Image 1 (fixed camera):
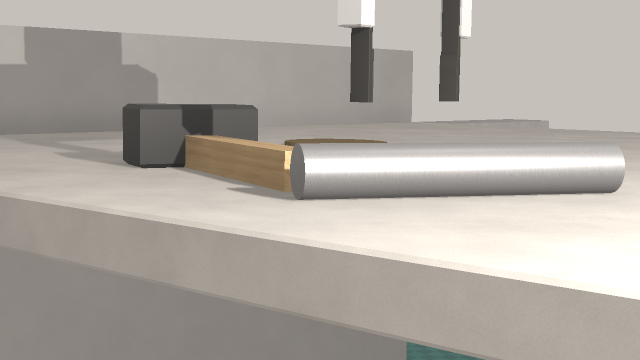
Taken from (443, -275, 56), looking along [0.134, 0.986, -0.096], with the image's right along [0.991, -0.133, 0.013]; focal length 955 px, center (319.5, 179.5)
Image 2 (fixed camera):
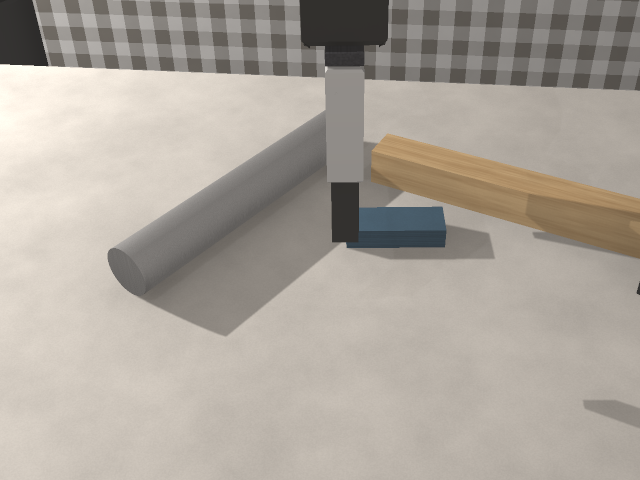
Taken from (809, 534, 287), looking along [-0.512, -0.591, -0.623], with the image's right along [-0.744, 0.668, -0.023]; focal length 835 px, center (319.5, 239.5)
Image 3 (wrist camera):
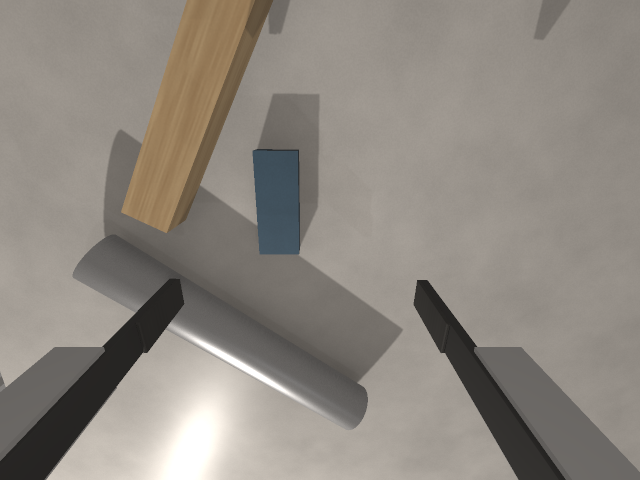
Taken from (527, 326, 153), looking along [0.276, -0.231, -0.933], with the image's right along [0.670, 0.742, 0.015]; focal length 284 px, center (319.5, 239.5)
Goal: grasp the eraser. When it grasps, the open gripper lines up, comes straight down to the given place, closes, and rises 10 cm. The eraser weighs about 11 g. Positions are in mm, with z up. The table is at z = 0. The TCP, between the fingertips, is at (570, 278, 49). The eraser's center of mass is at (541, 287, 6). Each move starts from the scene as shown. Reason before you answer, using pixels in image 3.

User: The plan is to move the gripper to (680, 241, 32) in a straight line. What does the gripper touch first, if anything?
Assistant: Path of the gripper's tip: (299, 291) to (381, 427)
Height above the table: 49 mm to 32 mm
Nothing is in the way.
Answer: Nothing

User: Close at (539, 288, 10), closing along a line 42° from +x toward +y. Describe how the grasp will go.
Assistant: Open fingertips: (179, 193) and (371, 211)
Their height above the table: 10 mm
Way in: a finger hits the mallet at (166, 210).
Answer: A finger hits the mallet on the way in.

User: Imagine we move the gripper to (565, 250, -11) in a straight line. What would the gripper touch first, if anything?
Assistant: Path of the gripper's tip: (299, 291) to (267, 262)
Height above the table: 49 mm to -11 mm
After 37 mm, a finger hits the steel rod at (180, 281).
Answer: The steel rod
